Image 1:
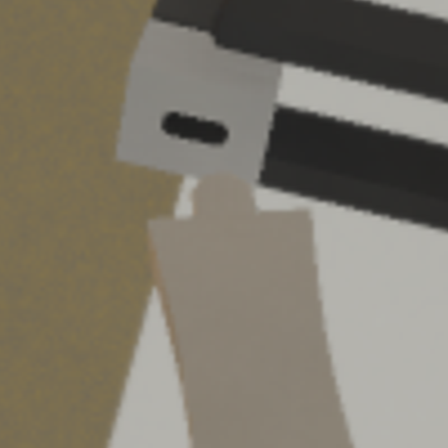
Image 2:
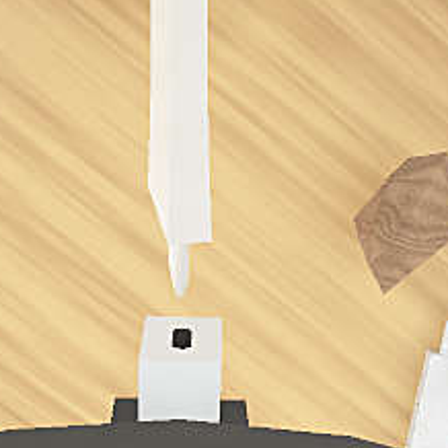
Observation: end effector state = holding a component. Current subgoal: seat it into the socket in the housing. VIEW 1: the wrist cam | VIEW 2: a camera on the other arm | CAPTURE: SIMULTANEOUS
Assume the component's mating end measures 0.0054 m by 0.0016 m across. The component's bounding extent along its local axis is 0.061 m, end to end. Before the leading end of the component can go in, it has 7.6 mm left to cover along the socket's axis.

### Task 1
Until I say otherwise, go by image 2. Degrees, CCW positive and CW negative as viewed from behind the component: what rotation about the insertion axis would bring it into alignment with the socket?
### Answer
-12.7°
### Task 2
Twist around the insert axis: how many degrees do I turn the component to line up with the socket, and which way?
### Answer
12.7°, clockwise
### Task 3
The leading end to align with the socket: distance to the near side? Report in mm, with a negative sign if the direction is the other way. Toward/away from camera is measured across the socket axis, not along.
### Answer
-3
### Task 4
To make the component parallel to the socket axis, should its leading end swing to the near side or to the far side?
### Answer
near side
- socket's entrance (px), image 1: (194, 129)
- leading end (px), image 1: (218, 177)
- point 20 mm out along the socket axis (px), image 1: (165, 232)
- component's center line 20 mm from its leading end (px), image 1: (242, 303)
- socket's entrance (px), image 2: (182, 338)
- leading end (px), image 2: (178, 290)
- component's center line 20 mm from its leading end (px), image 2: (178, 130)
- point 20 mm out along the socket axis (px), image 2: (184, 179)
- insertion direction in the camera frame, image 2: [-0.03, 0.89, 0.46]
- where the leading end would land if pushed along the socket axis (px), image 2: (177, 349)
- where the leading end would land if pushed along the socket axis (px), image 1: (227, 141)
